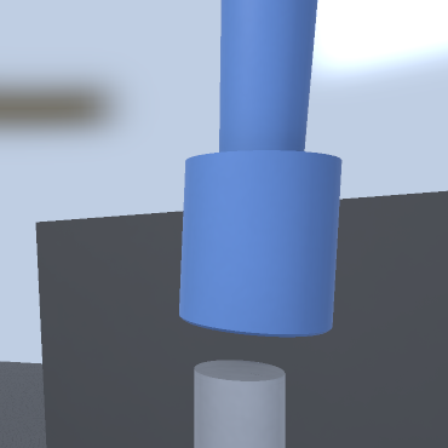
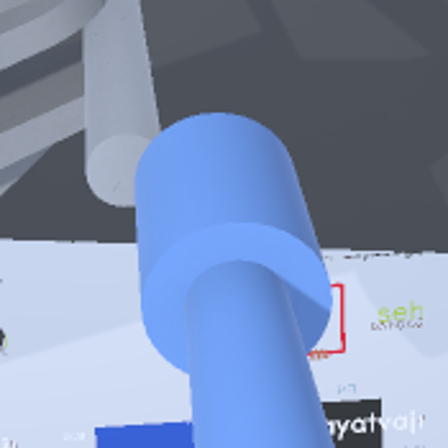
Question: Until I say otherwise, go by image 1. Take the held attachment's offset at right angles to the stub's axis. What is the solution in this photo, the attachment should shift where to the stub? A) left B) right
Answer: A
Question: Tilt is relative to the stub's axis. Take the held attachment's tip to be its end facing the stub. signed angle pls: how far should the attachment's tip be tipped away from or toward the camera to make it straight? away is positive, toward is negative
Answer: -2°
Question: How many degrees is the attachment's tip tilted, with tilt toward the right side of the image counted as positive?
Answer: -3°
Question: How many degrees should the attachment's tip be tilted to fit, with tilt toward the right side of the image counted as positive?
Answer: 3°
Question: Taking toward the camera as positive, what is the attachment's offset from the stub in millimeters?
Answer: -8.3 mm
